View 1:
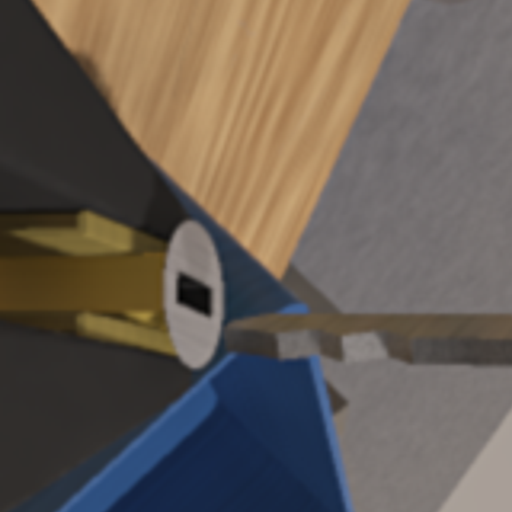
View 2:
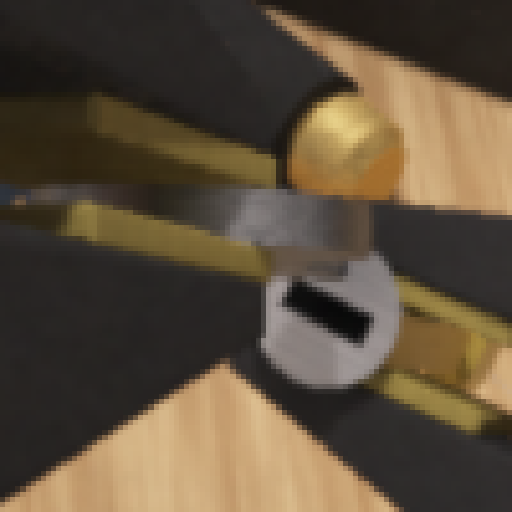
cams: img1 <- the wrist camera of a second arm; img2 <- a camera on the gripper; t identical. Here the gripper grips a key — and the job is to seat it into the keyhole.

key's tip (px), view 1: x=230, y=337
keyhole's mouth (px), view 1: x=194, y=295
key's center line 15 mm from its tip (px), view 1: x=374, y=338
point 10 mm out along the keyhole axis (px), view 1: x=291, y=294
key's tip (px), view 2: x=330, y=266
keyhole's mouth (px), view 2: x=327, y=311
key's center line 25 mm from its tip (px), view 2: x=267, y=247
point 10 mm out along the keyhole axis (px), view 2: x=294, y=304
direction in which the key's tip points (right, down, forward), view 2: [0.09, -0.11, 0.99]
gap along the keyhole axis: 4 mm
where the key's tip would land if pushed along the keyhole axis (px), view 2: x=342, y=269
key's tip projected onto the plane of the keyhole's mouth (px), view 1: x=194, y=337
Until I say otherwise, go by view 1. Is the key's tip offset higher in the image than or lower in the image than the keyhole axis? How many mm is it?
4 mm lower
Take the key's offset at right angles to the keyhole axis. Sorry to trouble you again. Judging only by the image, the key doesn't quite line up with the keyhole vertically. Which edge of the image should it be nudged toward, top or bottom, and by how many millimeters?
Top, 4 mm
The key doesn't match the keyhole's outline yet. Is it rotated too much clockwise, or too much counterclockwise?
It's rotated too much counterclockwise.
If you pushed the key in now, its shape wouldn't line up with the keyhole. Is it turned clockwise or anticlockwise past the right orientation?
It's turned anticlockwise past it.
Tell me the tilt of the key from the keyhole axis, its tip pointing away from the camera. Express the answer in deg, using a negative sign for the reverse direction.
5
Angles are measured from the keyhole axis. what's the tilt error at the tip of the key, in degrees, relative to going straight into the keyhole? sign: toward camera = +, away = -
-5°
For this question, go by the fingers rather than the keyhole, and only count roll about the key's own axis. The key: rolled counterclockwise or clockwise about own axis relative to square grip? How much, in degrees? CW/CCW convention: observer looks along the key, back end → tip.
0°
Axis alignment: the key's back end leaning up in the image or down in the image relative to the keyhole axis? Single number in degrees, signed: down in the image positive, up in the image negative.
1
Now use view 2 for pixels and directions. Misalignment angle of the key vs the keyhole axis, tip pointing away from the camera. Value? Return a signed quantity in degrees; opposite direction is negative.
5
